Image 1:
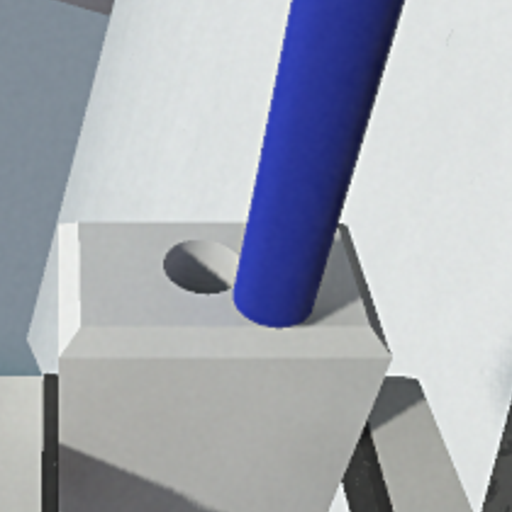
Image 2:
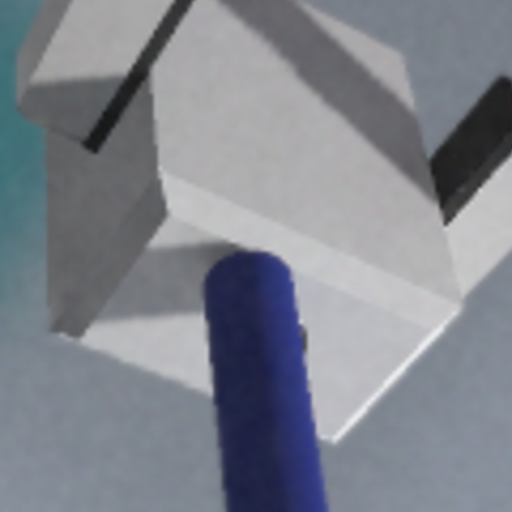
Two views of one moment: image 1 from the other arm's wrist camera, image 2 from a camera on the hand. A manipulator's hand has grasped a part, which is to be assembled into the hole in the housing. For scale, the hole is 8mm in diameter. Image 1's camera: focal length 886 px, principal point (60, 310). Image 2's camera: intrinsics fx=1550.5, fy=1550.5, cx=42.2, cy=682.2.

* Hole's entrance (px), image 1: (203, 266)
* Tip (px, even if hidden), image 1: (270, 306)
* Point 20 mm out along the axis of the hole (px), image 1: (230, 94)
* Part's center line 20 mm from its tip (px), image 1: (314, 132)
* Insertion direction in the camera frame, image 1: [0.00, 0.69, 0.72]
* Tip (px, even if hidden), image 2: (246, 277)
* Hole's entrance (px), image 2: (263, 346)
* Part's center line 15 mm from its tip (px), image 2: (262, 403)
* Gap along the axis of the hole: 0.4 mm
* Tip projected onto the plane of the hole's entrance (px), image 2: (246, 275)
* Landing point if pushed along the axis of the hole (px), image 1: (270, 309)

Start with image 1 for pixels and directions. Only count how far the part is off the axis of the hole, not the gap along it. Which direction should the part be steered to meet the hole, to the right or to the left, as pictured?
It should be steered to the left.

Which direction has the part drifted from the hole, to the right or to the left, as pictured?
It has drifted to the right.

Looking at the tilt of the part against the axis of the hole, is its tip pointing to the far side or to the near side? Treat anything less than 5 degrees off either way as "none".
none

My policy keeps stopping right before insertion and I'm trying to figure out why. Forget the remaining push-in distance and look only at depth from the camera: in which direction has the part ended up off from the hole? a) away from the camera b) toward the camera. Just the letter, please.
b

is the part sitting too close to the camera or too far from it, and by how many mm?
too close to the camera, 4.2 mm

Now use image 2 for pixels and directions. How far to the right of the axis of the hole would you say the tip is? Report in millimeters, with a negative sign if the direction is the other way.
-0.6

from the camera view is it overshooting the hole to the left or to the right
to the left
